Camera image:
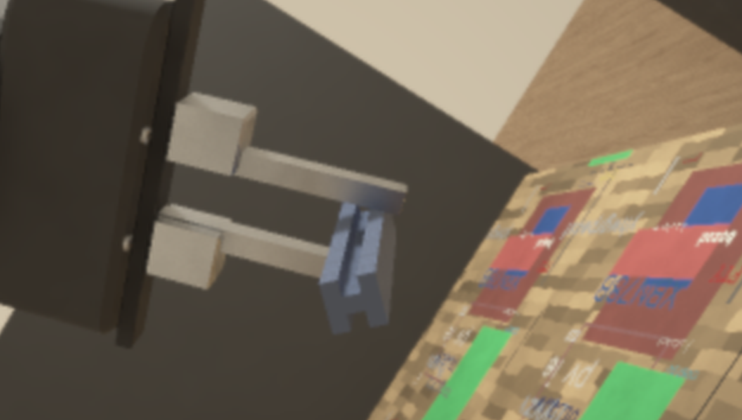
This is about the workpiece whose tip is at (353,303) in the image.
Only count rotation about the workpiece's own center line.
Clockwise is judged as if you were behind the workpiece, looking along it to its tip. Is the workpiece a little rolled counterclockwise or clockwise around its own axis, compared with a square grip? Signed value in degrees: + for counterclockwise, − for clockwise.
-29
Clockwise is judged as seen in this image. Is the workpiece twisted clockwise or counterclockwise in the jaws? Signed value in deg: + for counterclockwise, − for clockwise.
29
